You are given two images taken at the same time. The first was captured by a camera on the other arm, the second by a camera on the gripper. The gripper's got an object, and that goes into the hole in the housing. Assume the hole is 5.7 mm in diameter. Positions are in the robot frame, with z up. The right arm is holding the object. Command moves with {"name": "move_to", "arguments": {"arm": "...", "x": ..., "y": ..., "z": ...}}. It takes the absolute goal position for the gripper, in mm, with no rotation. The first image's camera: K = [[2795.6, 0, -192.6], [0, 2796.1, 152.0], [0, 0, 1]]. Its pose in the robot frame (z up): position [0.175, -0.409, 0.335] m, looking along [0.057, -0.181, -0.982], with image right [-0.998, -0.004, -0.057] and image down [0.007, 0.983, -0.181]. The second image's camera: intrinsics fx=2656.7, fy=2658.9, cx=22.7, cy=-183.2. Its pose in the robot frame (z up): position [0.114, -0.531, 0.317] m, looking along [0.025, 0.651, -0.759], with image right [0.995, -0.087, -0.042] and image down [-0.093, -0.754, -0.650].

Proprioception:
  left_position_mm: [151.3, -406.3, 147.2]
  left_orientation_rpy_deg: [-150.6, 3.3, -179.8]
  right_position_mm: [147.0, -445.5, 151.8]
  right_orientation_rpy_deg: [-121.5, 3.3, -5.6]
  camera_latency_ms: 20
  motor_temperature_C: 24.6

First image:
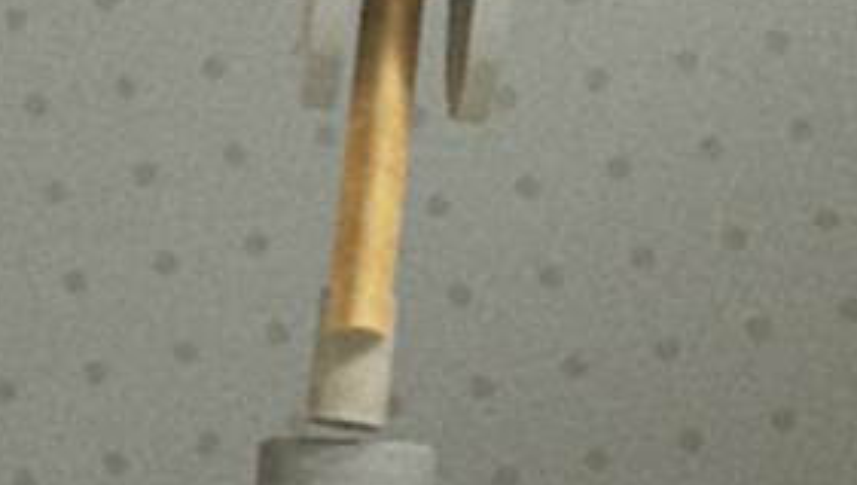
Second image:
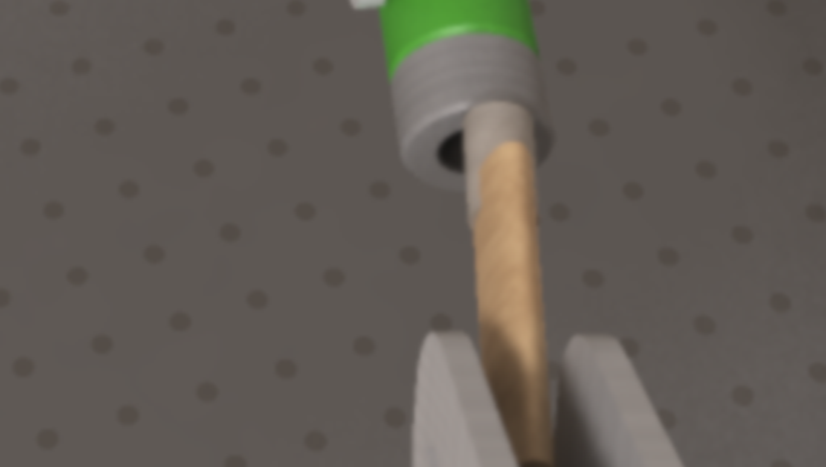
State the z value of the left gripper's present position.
147.2
